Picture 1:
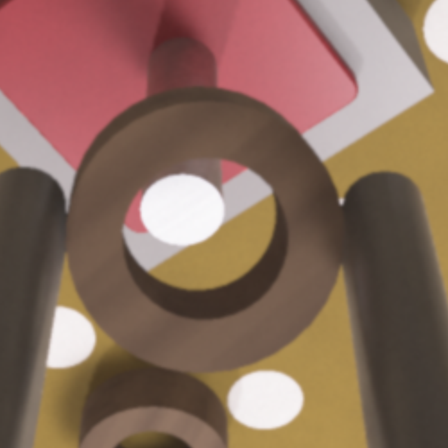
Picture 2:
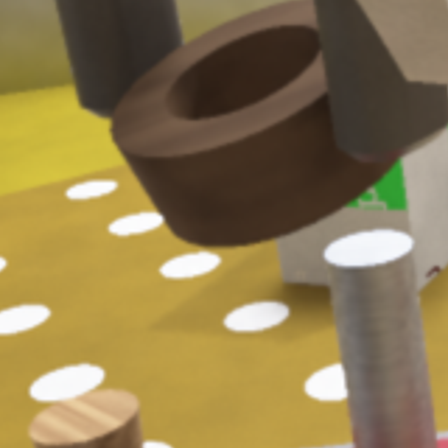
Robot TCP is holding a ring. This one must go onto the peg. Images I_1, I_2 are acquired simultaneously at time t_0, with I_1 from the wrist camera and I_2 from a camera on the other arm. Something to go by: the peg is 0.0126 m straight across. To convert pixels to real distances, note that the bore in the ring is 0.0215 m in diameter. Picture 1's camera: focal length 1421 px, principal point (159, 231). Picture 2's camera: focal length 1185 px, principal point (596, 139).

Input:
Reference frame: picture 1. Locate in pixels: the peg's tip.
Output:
(182, 210)

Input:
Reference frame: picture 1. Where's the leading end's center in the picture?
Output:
(198, 215)

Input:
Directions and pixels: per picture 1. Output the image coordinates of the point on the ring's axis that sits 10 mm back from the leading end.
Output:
(203, 231)

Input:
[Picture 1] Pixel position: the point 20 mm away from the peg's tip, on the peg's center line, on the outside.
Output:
(182, 287)

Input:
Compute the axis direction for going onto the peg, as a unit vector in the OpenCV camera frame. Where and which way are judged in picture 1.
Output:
[0.01, -0.55, 0.83]

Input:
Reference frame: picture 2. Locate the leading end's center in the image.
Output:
(292, 159)

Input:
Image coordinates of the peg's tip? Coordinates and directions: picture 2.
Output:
(368, 247)

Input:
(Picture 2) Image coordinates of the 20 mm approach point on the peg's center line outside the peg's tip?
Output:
(350, 116)

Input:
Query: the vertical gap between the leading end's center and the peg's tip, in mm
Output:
16.5 mm

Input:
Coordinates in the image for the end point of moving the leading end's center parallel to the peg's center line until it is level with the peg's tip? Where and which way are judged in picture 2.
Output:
(309, 271)

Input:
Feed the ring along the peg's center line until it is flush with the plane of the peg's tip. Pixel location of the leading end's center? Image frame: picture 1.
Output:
(197, 154)

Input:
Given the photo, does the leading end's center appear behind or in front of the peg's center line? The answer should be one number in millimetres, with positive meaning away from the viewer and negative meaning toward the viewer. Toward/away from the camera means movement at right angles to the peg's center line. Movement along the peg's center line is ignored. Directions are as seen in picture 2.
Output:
-5.3

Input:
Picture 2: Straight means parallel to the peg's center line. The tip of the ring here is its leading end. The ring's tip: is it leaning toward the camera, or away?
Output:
away

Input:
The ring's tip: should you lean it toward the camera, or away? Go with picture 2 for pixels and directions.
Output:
toward

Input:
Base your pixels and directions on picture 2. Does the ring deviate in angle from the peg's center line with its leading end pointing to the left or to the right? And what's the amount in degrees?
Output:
right, 16.3°

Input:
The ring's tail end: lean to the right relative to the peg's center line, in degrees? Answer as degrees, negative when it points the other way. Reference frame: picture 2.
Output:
-16.3

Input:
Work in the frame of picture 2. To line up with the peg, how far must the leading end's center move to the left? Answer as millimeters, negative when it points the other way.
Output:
-8.5

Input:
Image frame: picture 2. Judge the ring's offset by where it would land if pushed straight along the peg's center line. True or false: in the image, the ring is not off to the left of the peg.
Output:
False

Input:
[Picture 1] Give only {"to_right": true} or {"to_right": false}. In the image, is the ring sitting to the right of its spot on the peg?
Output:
{"to_right": true}

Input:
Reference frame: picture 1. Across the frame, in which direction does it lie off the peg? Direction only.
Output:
right
